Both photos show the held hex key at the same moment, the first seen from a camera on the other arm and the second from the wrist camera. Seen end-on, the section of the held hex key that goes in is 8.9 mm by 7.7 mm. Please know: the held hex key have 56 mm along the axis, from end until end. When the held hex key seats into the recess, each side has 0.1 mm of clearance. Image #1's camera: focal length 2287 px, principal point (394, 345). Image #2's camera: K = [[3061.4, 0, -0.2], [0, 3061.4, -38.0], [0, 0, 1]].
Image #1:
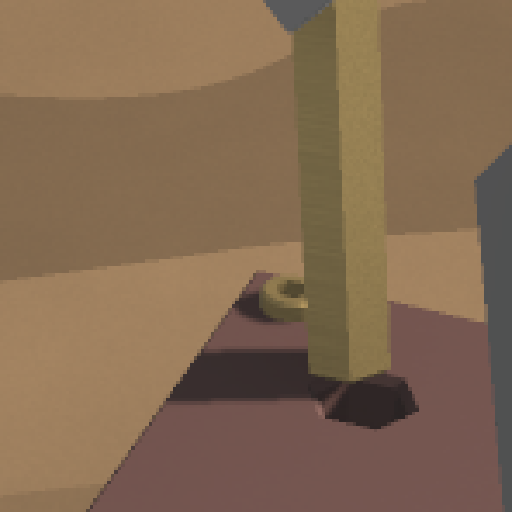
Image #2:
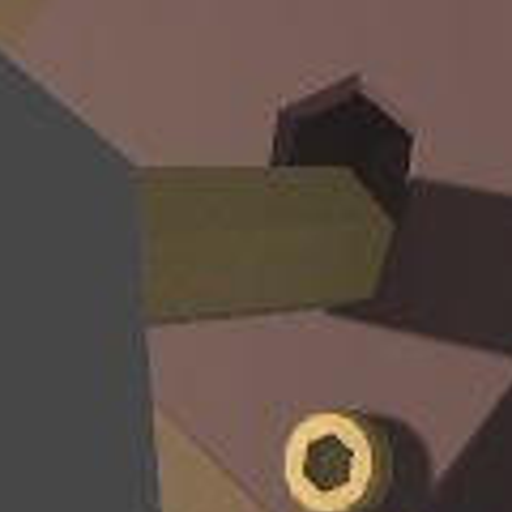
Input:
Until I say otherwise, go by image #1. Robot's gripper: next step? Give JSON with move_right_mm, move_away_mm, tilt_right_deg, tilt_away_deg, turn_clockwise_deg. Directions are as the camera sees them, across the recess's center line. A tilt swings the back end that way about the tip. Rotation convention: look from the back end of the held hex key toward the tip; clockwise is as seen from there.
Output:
{"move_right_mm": 1.6, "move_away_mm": -4.1, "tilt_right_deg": 8, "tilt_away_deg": -6, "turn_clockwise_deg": -11}
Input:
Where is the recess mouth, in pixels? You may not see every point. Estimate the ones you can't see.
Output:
(362, 397)
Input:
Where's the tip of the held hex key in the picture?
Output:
(349, 365)
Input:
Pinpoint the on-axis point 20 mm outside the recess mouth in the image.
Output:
(382, 210)
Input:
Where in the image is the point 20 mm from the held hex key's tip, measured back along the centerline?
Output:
(340, 169)
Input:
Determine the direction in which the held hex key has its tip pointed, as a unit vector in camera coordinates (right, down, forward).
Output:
[0.03, 0.90, 0.43]
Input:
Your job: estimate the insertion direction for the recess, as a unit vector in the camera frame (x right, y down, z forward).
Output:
[-0.10, 0.85, 0.52]
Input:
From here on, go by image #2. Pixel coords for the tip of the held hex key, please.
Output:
(328, 238)
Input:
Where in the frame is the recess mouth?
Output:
(341, 165)
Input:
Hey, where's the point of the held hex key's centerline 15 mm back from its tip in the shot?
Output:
(212, 244)
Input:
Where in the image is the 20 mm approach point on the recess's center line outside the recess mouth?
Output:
(161, 110)
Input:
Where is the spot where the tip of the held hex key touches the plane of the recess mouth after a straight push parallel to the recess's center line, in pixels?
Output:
(334, 240)
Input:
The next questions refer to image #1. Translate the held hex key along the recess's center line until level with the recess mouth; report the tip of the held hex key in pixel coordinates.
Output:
(348, 372)
